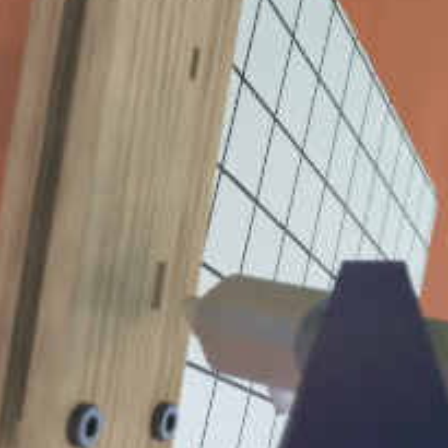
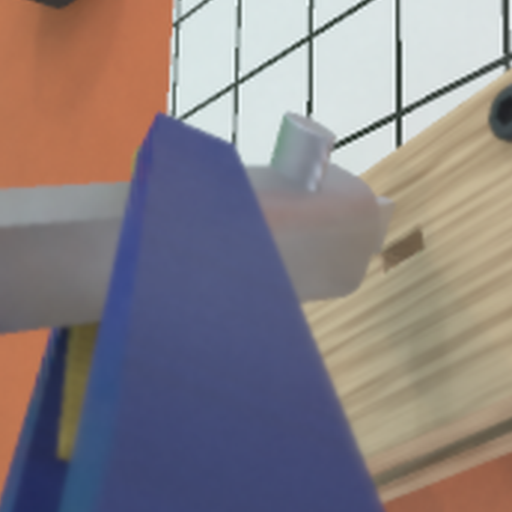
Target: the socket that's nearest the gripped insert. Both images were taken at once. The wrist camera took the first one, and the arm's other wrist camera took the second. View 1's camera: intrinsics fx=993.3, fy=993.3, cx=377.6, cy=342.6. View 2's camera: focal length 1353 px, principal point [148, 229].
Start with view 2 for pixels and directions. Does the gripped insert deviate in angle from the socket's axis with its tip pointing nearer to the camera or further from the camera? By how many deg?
14° further

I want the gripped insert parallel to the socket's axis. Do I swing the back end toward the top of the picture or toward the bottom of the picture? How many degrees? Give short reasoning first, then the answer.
Tip at [382, 224]
30 mm back along its center line: [154, 246]
If it were straight, that would be at [126, 154]
The difference has a component of 79.9 px toward the bottom of the picture
At about 11.14 px/mm, that's 79.9 / 11.14 = 7.2 mm
Its back end leans asin(7.2 / 30) = 14° that way, so its tip points toward the top of the picture
Answer: 14° up

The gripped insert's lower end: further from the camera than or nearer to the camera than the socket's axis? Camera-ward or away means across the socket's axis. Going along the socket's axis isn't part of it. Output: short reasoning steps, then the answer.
View 2: tip at [382, 224], socket at [399, 250]
View 1: tip at [190, 314], socket at [160, 284]
Let g be the gap along the axis, d the offset away from view 2's camera, and s the offset downward in view 2
s ≈ -2.1 mm
In view 2 it looks 2.3 mm out along the axis: 0.79 g + 0.61 d + 0.01 s = 2.3
In view 1 it looks 3.5 mm across the axis (down is positive): -0.81 d - 0.59 s = 3.5
Solving: g = 5.1 mm, d = -2.8 mm
Answer: nearer

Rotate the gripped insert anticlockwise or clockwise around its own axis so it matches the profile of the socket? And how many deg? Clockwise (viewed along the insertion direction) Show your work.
Across its tip, its midline runs from [374, 249] to [390, 198]
Matched to the socket, that would run from [363, 235] to [402, 212]
So it's rolled about 41° anticlockwise
Answer: 41° clockwise

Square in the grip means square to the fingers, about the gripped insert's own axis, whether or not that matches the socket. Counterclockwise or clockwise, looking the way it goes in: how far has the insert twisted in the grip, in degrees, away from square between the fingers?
counterclockwise, 12 degrees

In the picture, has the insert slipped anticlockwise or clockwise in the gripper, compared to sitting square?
anticlockwise
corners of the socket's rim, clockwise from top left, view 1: [159, 260], [167, 262], [160, 309], [151, 307]
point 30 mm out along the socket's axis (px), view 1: [366, 314]
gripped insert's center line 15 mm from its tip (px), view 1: [271, 333]
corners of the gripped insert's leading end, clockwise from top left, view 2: [384, 195], [396, 202], [380, 253], [368, 246]
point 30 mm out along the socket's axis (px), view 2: [154, 185]
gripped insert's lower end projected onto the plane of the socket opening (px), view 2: [421, 235]
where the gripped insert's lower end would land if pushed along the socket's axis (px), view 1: [156, 309]

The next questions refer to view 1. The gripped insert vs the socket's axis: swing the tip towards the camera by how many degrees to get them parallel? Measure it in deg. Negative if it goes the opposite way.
+19

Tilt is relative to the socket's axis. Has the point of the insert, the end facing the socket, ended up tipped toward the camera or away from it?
Away from it

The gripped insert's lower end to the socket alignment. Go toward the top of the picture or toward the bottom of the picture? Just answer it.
up

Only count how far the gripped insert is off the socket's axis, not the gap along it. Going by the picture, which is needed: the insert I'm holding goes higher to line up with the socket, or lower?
higher
